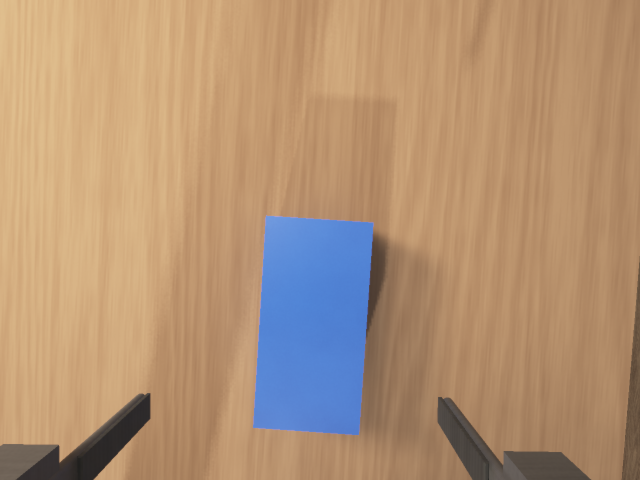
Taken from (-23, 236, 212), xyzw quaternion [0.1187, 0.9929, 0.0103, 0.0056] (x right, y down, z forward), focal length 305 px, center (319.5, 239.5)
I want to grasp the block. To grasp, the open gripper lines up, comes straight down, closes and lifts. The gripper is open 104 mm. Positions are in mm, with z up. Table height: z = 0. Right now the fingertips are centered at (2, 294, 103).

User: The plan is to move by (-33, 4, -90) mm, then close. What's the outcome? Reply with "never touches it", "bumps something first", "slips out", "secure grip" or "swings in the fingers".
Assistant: bumps something first
